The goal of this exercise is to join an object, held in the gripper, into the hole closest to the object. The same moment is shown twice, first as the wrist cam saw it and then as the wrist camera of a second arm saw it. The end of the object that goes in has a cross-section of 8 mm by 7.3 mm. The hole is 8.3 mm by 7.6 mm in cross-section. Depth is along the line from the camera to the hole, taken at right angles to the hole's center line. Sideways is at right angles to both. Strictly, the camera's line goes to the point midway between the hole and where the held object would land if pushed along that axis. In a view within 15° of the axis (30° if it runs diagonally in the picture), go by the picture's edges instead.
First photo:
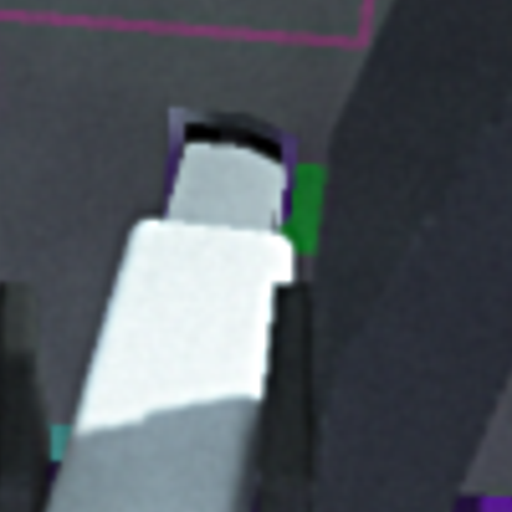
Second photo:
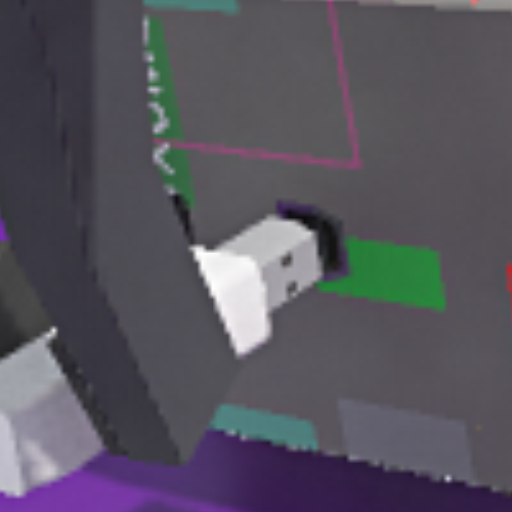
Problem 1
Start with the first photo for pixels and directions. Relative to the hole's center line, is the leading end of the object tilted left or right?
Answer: Right
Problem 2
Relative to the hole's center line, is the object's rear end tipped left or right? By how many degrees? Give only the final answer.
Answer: Left, 5.3 deg
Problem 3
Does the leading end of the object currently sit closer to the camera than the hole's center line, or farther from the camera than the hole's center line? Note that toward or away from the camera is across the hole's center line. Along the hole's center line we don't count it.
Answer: Closer
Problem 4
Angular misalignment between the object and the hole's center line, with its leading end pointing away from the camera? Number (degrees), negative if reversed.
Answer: +2.9
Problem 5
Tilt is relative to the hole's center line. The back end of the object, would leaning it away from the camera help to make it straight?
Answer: Yes
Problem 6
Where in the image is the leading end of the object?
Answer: [234, 195]
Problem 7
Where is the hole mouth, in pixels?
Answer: [230, 175]
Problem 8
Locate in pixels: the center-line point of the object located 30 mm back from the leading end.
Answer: [169, 449]
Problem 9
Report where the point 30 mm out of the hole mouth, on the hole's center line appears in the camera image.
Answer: [205, 444]
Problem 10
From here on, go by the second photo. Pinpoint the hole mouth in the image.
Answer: [314, 243]
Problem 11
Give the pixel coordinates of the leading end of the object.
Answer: [297, 250]
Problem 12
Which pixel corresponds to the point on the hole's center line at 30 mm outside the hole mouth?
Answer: [162, 369]
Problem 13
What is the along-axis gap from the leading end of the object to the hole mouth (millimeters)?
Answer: 4.0 mm
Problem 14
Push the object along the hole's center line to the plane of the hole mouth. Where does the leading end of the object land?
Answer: [315, 235]
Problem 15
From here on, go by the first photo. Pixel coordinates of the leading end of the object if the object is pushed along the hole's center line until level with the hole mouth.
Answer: [237, 162]
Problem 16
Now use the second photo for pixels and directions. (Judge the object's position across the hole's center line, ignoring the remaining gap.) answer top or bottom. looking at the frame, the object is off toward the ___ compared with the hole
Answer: top
